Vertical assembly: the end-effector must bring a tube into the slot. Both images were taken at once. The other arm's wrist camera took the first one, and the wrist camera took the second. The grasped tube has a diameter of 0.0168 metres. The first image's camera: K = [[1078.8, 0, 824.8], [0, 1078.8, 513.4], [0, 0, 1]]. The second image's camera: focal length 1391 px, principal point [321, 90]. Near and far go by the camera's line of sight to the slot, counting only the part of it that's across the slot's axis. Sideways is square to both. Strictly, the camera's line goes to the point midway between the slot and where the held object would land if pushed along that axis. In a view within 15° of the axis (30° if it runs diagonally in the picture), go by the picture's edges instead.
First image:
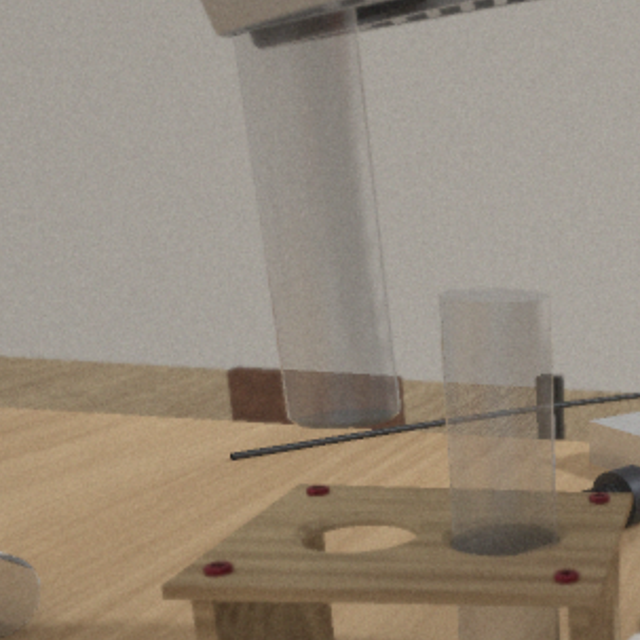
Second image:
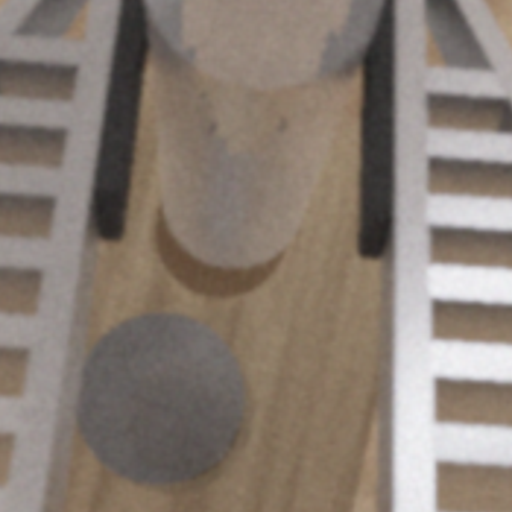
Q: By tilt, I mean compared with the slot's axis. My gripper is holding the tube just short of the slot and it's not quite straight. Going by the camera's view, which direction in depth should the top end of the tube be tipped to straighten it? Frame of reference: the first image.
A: Toward the camera

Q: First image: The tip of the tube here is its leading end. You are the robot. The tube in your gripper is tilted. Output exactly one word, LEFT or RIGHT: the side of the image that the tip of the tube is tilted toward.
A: RIGHT

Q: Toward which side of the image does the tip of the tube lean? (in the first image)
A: Right

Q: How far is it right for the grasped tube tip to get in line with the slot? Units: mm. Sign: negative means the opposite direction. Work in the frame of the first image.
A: 1

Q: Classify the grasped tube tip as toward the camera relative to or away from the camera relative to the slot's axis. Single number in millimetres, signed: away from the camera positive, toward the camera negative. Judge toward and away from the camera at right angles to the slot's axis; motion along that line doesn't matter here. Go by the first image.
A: 2

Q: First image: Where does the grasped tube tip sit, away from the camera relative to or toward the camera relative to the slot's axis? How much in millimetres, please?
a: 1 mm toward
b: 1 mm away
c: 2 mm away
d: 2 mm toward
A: c
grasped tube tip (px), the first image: [346, 418]
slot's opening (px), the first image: [359, 531]
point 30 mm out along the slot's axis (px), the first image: [343, 351]
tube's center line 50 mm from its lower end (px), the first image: [303, 87]
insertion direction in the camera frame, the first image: [-0.05, 0.95, 0.31]
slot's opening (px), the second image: [221, 230]
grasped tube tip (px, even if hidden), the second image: [234, 199]
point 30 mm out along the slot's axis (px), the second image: [221, 187]
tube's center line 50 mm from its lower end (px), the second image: [251, 71]
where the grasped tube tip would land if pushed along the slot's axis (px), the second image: [233, 225]
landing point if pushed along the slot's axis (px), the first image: [355, 528]
